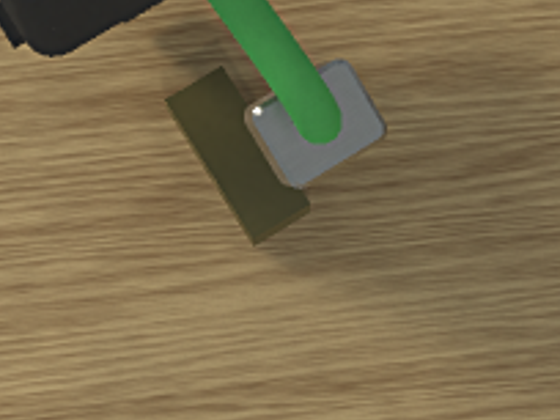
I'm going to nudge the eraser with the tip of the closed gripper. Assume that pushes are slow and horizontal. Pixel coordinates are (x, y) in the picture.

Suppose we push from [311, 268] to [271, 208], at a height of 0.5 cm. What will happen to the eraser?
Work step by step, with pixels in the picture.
In the picture, it goes mostly up.
The center of mass is at [237, 156].
The push's line passes through the center of mass.
Pushing up, through the center of mass, slides it with almost no turn.
Answer: It slides along with almost no turn.
